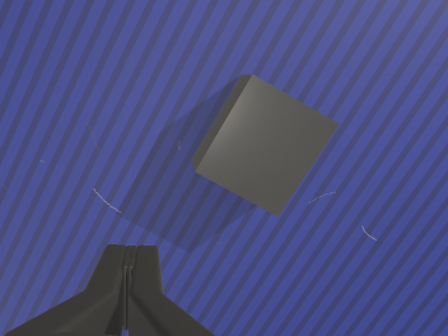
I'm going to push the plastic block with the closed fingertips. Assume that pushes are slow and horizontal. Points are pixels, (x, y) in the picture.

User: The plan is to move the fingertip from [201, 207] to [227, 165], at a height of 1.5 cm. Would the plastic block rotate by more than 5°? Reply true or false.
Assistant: true
